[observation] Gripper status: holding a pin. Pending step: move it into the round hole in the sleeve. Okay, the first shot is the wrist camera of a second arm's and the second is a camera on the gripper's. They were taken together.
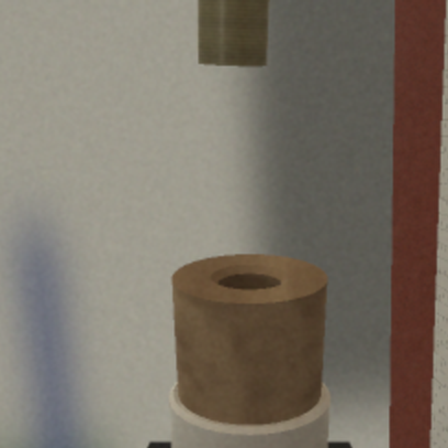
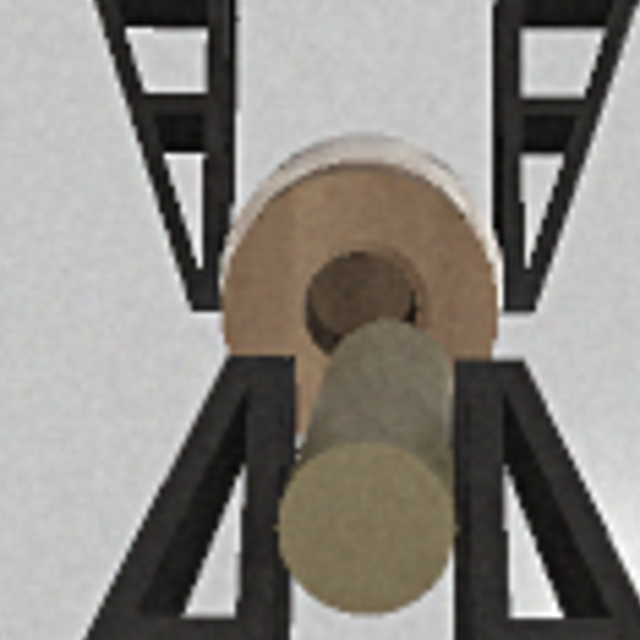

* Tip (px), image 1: (232, 64)
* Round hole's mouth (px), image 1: (249, 276)
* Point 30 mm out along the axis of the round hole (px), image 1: (249, 51)
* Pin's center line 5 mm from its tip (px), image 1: (233, 21)
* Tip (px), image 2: (388, 384)
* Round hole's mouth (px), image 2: (359, 310)
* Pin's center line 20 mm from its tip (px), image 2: (380, 439)
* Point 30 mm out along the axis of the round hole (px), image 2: (356, 360)
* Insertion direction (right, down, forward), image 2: [0.02, -0.11, 0.99]
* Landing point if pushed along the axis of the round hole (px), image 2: (387, 334)
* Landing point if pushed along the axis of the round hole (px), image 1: (234, 272)
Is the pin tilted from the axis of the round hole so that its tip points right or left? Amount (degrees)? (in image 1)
2 degrees left
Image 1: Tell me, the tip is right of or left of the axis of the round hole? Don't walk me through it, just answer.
Left
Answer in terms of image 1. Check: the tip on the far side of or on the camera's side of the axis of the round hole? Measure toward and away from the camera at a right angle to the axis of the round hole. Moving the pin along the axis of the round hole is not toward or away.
Far side
